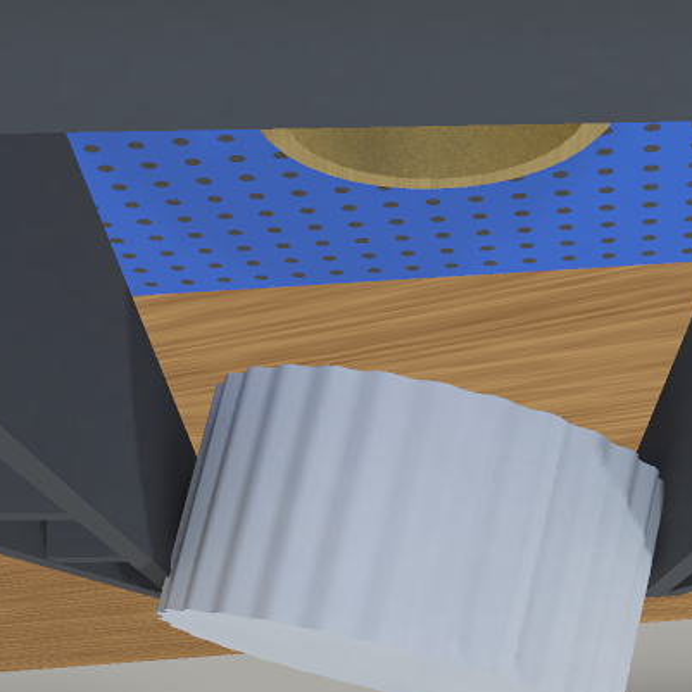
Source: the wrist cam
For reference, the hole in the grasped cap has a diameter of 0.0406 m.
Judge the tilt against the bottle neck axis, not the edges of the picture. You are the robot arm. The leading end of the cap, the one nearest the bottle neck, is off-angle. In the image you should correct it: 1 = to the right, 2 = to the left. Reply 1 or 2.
2
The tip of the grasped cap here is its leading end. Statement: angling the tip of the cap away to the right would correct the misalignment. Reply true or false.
false
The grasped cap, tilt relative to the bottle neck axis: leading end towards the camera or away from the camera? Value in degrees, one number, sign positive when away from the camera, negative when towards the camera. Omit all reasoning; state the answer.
-1
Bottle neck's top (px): (434, 113)
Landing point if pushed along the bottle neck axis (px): (434, 112)
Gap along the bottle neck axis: 36.9 mm
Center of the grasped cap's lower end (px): (438, 446)
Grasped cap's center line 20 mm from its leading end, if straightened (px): (440, 642)
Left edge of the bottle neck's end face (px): (257, 118)
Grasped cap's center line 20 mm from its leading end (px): (393, 637)
